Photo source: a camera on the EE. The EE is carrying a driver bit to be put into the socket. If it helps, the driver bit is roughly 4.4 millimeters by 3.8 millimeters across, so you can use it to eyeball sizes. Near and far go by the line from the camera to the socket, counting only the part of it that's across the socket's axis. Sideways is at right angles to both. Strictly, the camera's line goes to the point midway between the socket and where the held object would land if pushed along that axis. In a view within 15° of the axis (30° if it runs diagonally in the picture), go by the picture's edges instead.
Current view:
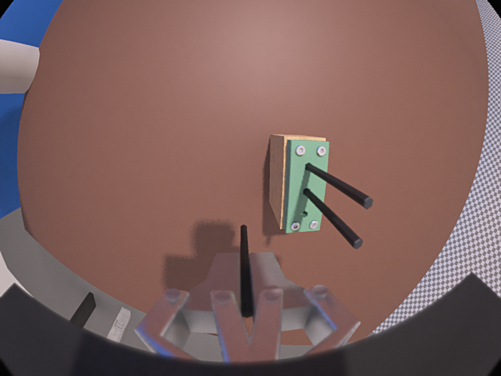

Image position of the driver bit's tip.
[243, 227]
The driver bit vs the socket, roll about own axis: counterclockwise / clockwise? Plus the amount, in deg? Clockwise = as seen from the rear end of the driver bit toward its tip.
Unclear from this view: somewhere between 32.0° clockwise and 7.0° counterclockwise. I'd look again from closer, or from another side.
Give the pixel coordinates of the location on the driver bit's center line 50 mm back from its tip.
[245, 287]
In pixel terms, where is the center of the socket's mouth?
[304, 214]
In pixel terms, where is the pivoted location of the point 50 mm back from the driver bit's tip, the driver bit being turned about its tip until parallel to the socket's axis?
[247, 291]
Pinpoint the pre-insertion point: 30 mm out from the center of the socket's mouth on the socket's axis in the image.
[322, 240]
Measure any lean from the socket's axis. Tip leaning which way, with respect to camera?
Away from the camera.
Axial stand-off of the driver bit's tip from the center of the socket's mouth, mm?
4 mm
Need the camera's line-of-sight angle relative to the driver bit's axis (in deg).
26.7°
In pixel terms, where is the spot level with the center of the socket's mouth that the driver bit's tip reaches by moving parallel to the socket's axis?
[243, 224]
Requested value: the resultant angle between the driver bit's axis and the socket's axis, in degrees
2.8°
